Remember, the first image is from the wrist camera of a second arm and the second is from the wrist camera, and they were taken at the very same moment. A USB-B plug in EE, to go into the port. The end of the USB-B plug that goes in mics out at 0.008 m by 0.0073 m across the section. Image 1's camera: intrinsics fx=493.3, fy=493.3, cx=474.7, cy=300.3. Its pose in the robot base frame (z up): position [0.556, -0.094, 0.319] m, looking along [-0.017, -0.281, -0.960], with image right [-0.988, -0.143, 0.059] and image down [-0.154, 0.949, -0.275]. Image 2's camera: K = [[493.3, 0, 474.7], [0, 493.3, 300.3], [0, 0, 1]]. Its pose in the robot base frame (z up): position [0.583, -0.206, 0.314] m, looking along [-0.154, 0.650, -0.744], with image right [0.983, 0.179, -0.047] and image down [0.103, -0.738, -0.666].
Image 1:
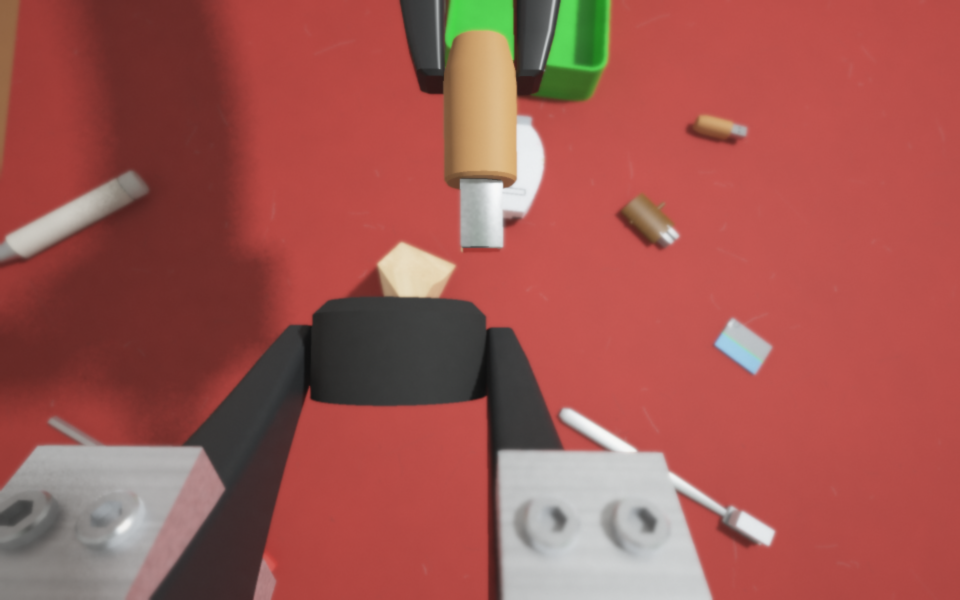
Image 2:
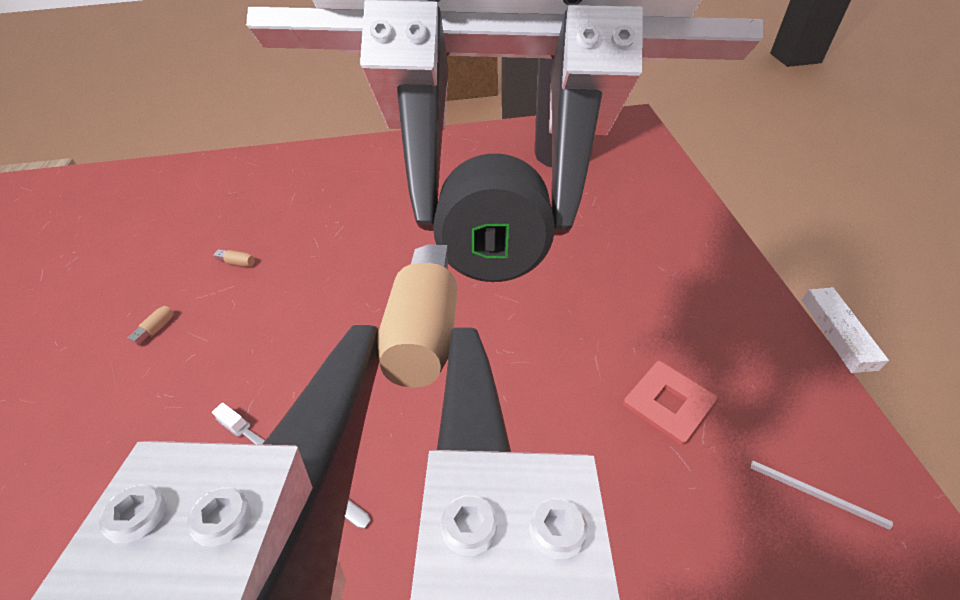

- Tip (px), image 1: x=481, y=250
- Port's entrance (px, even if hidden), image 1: x=407, y=303
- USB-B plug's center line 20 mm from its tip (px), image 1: x=480, y=139
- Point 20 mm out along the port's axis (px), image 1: x=408, y=193
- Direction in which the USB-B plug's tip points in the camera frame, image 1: [0.01, 1.00, -0.01]
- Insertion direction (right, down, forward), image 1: [0.00, 1.00, -0.09]
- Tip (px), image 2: x=431, y=259
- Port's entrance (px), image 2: x=490, y=241
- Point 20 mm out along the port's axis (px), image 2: x=489, y=289
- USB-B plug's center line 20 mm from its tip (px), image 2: x=421, y=308
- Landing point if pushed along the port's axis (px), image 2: x=435, y=238
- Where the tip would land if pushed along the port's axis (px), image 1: x=481, y=303

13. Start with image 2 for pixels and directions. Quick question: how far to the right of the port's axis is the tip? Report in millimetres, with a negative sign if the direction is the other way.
-13.2

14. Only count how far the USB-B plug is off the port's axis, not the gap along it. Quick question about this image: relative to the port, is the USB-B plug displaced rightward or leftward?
It's displaced leftward.

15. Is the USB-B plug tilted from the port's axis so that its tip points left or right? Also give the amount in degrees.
0.2° left

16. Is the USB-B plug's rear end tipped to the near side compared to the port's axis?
Yes

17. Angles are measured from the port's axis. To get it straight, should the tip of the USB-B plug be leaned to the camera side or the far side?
Lean it 4.2° to the camera side.
